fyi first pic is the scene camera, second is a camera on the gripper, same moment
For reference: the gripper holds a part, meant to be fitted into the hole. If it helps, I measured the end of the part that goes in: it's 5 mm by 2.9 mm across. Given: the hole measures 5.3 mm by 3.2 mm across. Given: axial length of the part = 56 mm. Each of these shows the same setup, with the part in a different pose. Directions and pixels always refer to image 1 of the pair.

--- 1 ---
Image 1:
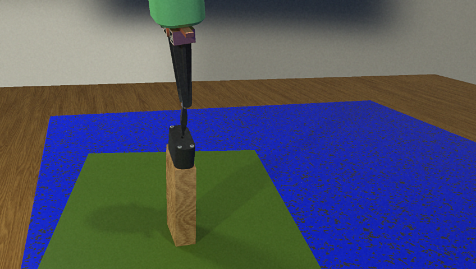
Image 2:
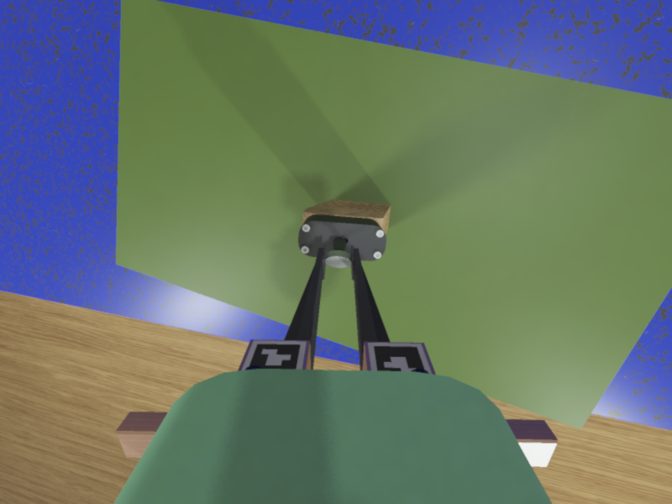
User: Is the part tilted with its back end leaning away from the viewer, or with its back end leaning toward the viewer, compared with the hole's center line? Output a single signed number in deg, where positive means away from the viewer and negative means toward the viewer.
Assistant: +1
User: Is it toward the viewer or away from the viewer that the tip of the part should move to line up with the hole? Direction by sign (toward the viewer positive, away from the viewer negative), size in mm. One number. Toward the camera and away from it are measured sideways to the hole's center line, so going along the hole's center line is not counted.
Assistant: +4.1
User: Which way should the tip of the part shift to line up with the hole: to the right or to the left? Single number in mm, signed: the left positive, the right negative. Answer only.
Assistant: +0.4

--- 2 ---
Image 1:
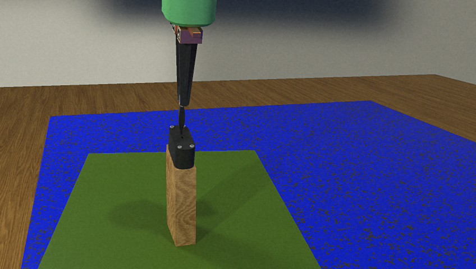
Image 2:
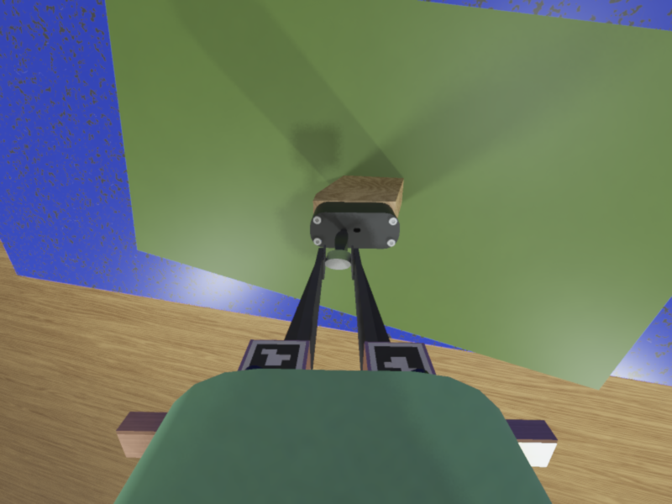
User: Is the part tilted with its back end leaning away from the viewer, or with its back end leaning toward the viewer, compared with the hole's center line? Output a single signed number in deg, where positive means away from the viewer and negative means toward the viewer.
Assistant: +3
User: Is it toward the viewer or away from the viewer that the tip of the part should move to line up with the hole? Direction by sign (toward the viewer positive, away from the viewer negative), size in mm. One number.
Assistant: +9.1
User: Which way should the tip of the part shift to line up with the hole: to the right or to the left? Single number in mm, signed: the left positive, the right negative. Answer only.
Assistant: -2.6

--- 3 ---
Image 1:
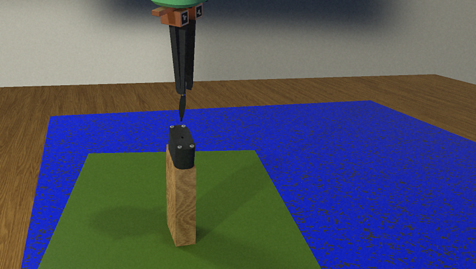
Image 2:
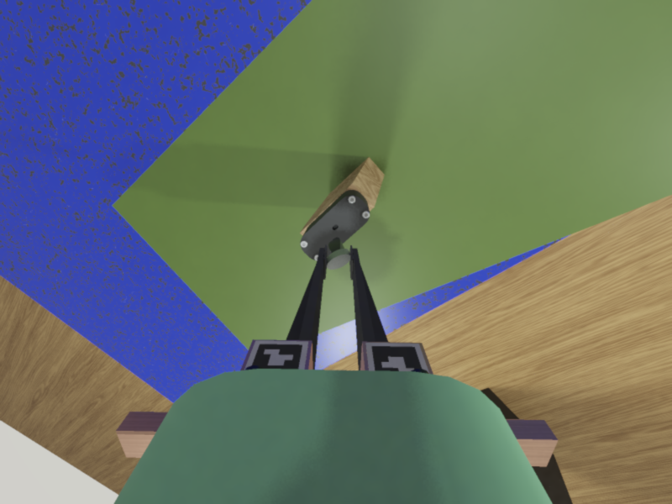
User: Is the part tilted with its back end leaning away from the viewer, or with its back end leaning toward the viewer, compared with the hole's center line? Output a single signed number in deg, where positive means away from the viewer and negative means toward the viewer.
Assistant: -7
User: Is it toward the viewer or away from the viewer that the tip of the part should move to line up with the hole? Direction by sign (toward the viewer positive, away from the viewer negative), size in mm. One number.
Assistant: -0.6
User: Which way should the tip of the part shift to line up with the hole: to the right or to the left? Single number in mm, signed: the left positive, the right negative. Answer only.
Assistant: -2.9

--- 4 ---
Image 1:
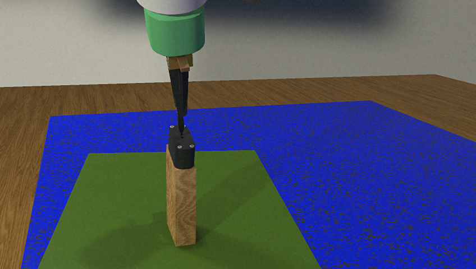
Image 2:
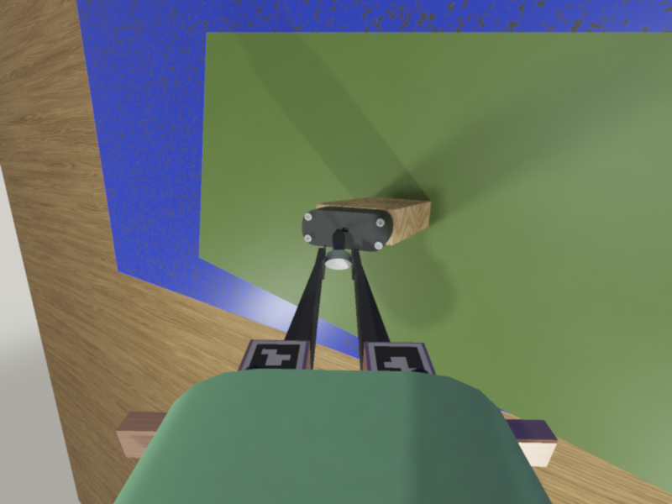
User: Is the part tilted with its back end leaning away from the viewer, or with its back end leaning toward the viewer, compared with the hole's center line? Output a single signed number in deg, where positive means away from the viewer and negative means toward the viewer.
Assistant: -19
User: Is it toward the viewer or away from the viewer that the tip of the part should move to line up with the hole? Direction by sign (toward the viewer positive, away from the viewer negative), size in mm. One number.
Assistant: +3.8
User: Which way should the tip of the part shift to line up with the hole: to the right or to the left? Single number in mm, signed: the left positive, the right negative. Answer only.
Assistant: -1.6

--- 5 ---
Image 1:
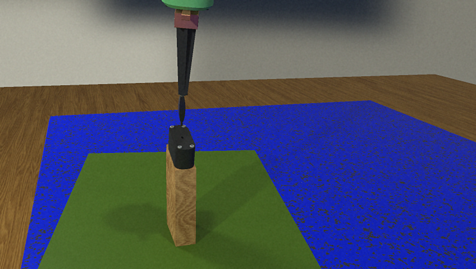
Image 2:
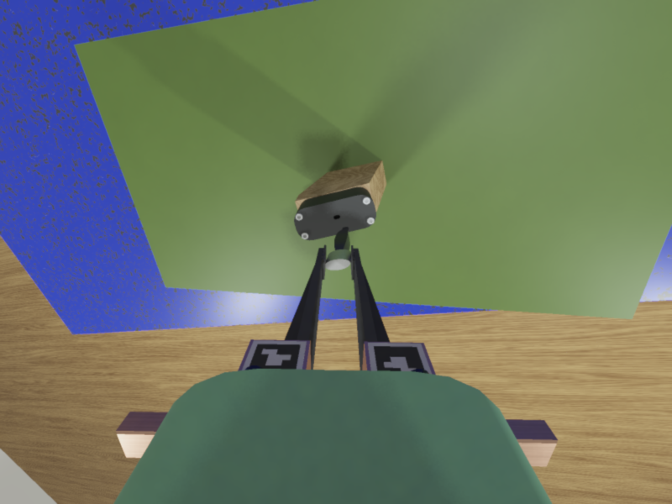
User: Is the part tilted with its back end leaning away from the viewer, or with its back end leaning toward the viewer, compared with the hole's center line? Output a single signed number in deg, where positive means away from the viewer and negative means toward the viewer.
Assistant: +5
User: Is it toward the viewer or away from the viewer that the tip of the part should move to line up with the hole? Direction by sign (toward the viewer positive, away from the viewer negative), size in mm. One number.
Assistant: -6.5
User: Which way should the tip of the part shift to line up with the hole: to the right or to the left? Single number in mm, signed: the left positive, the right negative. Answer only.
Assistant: -2.1

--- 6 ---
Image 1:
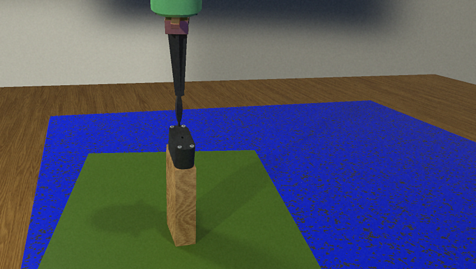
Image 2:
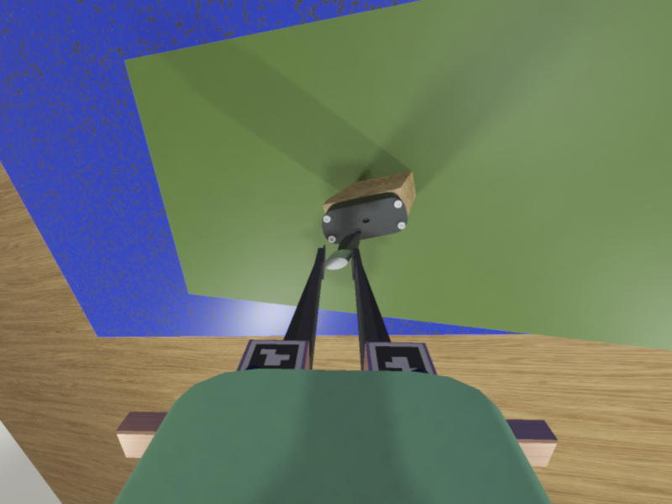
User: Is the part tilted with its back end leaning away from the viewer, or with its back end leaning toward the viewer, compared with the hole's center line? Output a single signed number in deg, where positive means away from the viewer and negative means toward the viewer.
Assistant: +12
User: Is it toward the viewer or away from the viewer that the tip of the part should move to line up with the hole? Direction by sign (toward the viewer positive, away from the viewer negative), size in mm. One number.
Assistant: +5.3
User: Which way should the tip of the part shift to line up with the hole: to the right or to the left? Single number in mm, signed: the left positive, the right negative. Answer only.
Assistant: -5.6
